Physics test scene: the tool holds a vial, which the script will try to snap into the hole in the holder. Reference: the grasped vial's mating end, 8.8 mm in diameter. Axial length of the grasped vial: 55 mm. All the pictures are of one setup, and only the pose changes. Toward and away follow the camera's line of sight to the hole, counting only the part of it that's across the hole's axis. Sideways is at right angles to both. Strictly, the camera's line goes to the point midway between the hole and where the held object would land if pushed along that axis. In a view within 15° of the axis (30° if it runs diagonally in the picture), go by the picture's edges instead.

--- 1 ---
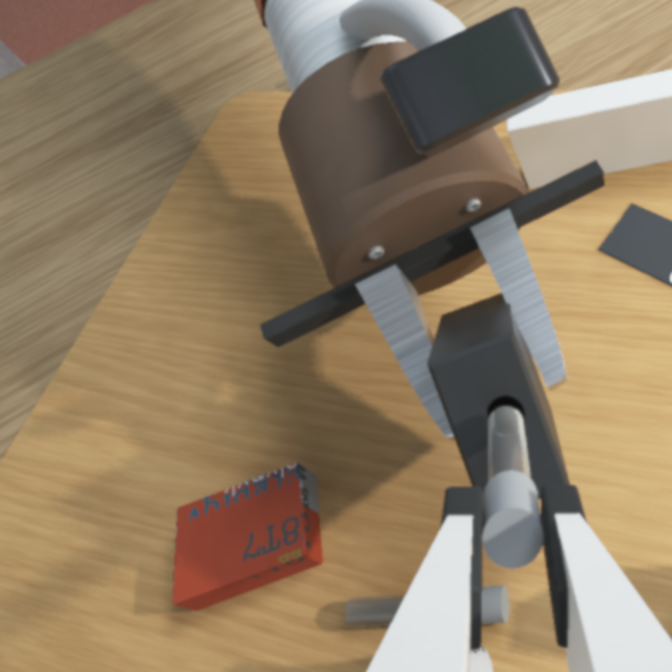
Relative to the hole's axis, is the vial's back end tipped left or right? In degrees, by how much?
0°
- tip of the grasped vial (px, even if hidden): (505, 422)
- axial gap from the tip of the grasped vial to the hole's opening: 5 mm

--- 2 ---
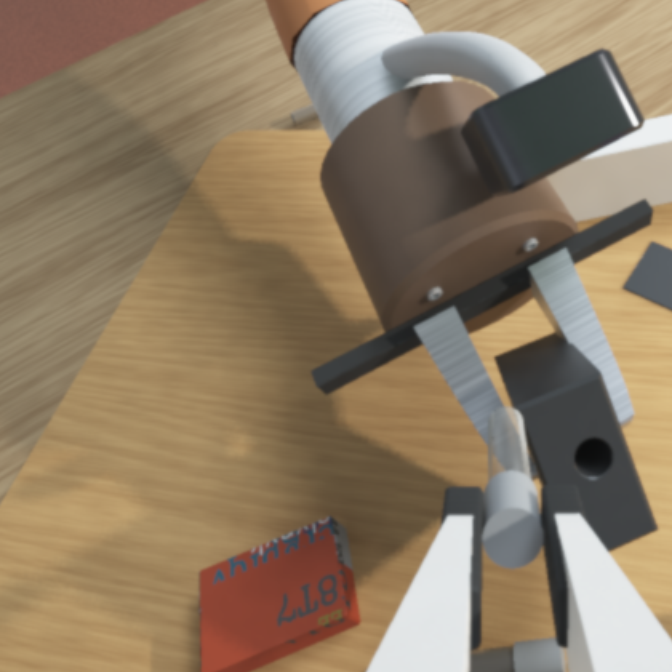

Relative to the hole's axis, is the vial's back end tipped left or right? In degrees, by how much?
left, 6°
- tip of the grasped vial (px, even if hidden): (505, 422)
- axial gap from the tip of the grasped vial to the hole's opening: 1 mm

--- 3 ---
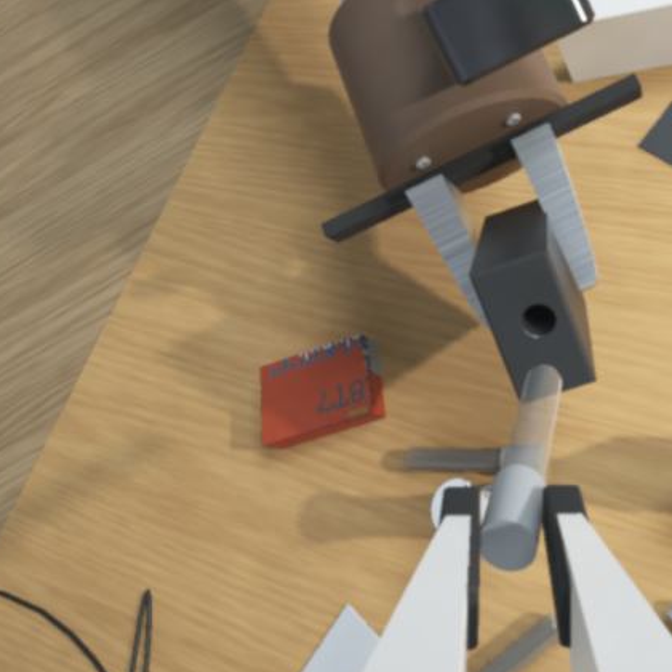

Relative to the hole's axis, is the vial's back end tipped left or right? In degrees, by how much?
left, 7°
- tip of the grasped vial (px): (544, 379)
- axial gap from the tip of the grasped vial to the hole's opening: 30 mm

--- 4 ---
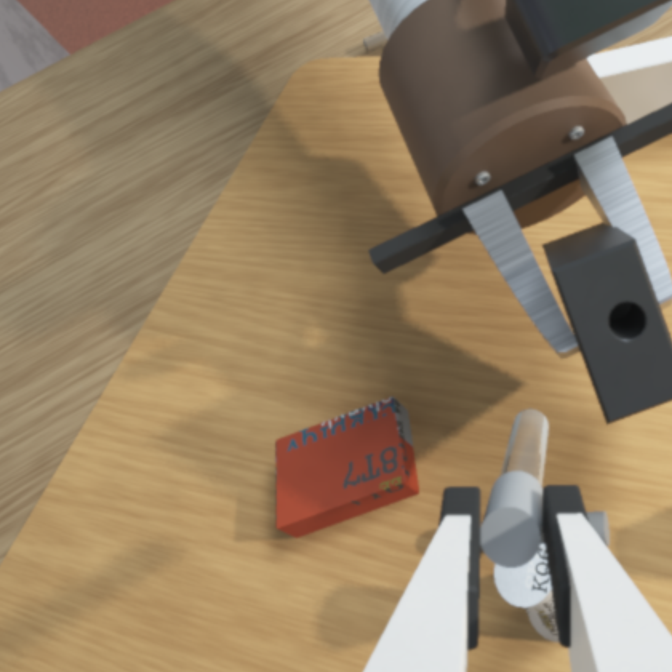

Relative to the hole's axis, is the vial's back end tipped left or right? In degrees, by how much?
left, 5°
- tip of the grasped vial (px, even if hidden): (531, 425)
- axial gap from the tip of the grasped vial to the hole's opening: 8 mm

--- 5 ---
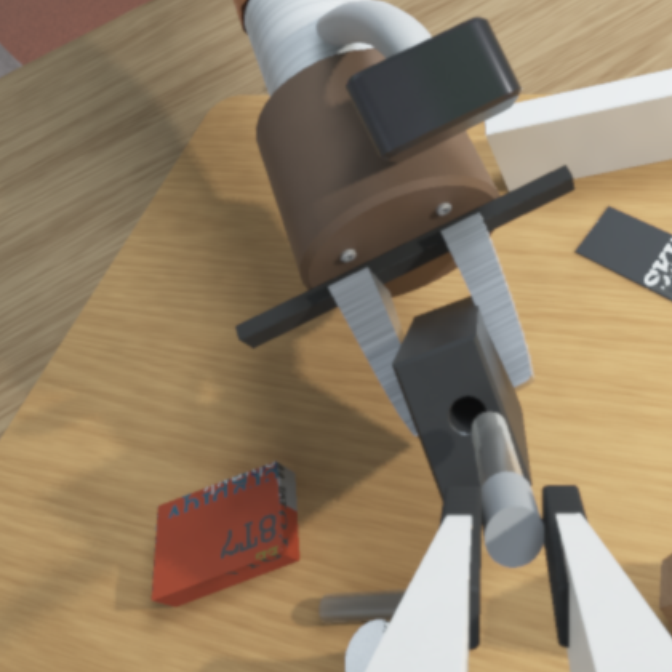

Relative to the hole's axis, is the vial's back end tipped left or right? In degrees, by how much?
right, 5°
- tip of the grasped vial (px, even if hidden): (488, 428)
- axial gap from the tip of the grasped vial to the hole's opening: 10 mm

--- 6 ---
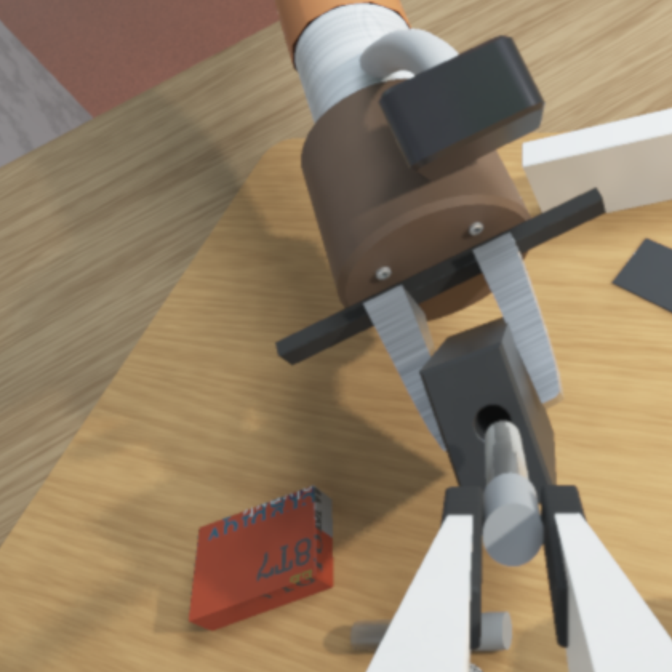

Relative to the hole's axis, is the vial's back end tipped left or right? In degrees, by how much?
right, 5°
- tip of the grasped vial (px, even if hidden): (502, 438)
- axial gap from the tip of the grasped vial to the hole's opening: 12 mm

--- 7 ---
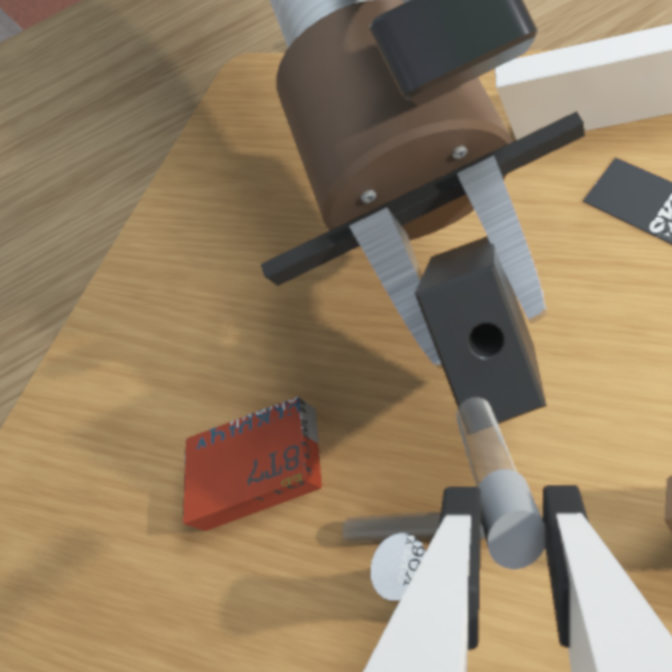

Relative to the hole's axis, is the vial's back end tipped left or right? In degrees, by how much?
right, 9°
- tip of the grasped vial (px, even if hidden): (473, 413)
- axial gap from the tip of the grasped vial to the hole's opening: 23 mm

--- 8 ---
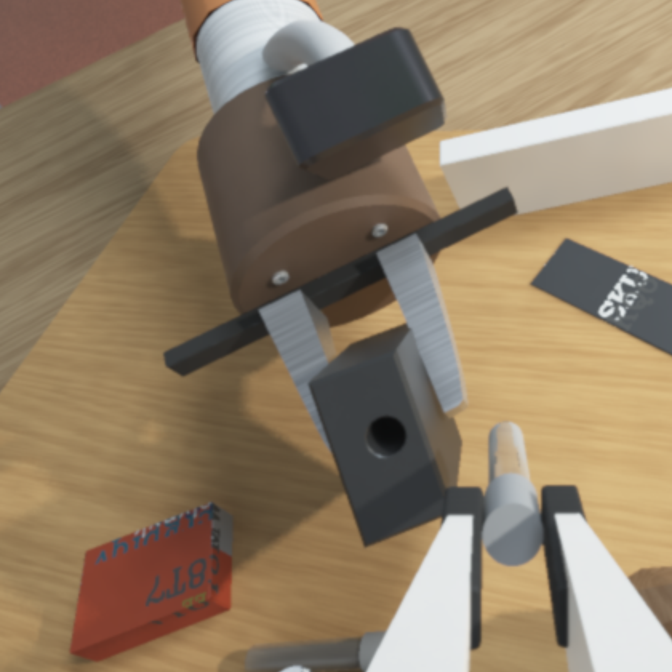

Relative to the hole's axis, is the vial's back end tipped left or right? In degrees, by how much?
0°
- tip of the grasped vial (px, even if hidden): (505, 438)
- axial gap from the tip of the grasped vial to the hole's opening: 3 mm
